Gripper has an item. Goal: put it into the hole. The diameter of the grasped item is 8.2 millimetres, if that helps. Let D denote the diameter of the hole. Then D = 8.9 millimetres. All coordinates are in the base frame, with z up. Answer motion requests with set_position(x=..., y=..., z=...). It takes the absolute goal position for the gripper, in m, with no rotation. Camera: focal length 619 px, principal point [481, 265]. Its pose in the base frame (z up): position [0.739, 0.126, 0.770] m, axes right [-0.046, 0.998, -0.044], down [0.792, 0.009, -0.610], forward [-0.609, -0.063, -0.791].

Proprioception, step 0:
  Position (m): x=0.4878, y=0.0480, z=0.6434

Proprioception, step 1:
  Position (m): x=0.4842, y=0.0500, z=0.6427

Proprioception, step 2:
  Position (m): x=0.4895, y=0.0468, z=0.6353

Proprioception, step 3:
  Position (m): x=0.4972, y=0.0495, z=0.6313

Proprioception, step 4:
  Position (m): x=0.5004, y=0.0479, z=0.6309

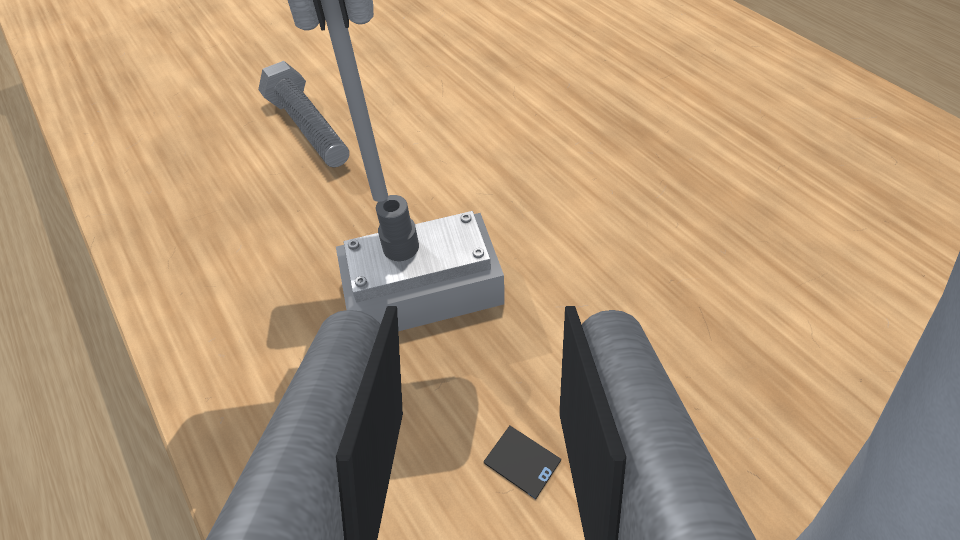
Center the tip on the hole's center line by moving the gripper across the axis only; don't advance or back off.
set_position(x=0.4985, y=0.0520, z=0.6309)
